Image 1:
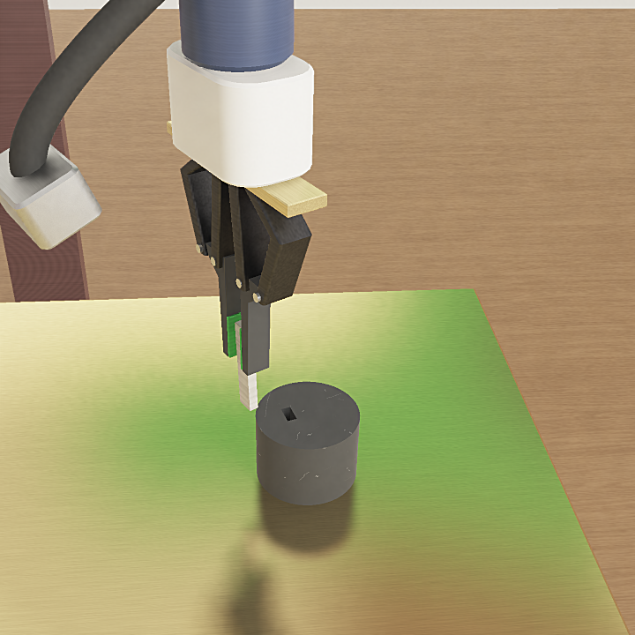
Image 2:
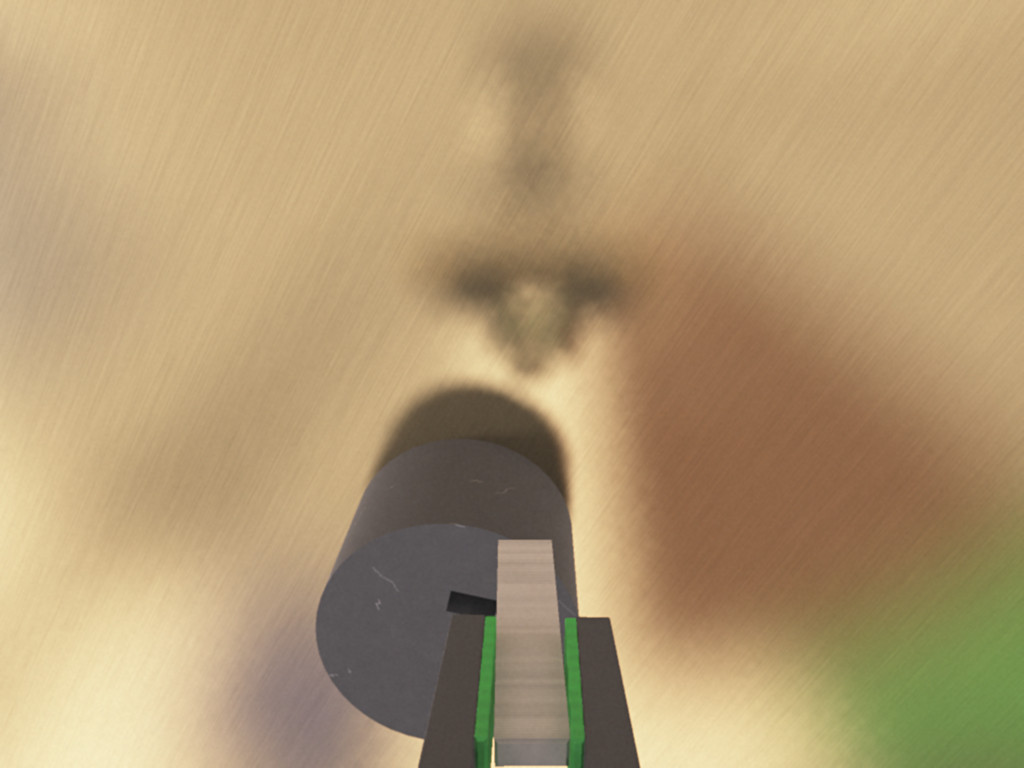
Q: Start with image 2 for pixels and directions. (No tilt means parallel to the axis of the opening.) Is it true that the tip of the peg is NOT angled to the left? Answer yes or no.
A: no
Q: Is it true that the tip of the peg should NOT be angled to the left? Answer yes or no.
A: yes
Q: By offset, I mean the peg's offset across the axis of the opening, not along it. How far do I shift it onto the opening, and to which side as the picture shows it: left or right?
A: 9.5 mm to the left
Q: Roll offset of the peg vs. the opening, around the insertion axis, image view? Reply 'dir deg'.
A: ccw 13.2
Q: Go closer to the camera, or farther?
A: Farther.
